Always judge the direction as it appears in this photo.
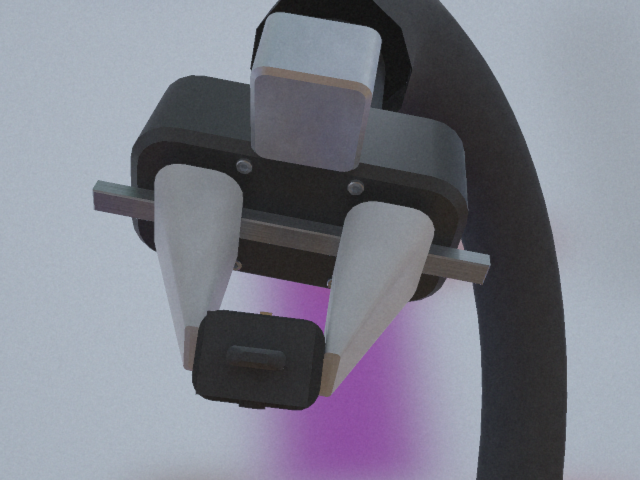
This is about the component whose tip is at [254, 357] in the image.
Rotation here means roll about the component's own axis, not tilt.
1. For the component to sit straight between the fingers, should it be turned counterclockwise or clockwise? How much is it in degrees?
4° clockwise
